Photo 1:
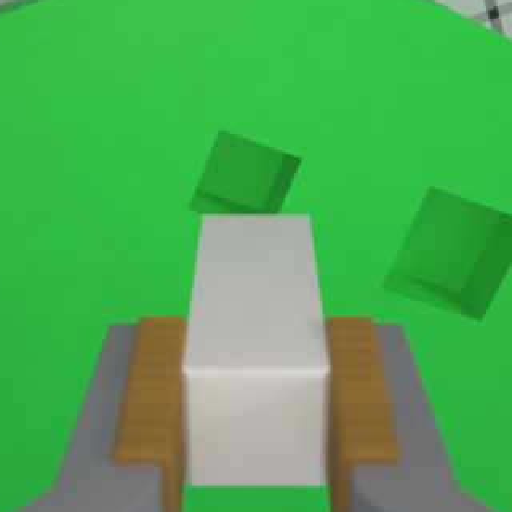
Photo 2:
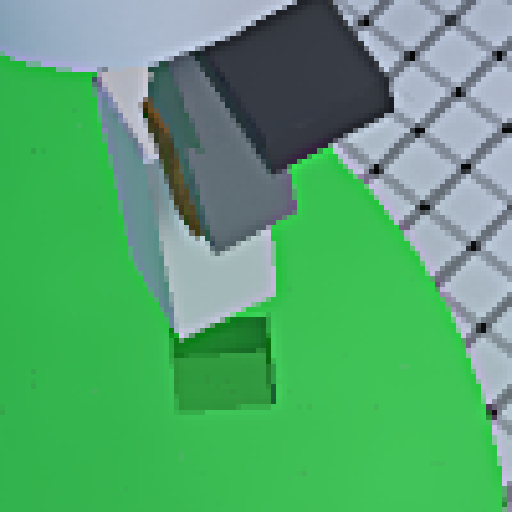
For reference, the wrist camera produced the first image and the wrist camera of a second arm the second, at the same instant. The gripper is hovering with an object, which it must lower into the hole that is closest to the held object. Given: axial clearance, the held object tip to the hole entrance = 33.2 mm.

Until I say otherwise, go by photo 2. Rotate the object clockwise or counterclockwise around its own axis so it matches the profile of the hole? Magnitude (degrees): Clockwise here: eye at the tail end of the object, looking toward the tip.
Clockwise, 22°

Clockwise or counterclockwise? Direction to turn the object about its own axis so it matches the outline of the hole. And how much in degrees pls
Clockwise, 22°

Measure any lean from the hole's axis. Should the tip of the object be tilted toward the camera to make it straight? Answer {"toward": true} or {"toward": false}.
{"toward": false}

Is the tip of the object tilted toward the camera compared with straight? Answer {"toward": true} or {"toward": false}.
{"toward": true}

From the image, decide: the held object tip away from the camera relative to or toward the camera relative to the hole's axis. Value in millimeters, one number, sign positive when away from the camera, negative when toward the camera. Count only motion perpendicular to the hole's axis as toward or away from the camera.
-0.1
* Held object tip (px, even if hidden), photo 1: (255, 260)
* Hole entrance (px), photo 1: (244, 183)
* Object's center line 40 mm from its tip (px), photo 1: (255, 389)
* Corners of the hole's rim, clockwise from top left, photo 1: (219, 129), (302, 158), (268, 235), (187, 209)
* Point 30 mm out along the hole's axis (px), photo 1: (261, 239)
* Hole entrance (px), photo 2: (222, 363)
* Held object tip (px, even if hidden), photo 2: (204, 279)
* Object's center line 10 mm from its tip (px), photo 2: (199, 246)
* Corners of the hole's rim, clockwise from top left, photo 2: (169, 323), (267, 316), (277, 405), (176, 412)
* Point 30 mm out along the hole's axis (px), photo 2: (222, 287)
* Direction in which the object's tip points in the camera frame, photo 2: [0.06, 0.47, 0.88]
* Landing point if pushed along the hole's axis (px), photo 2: (206, 364)
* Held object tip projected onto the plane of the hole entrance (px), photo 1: (239, 196)
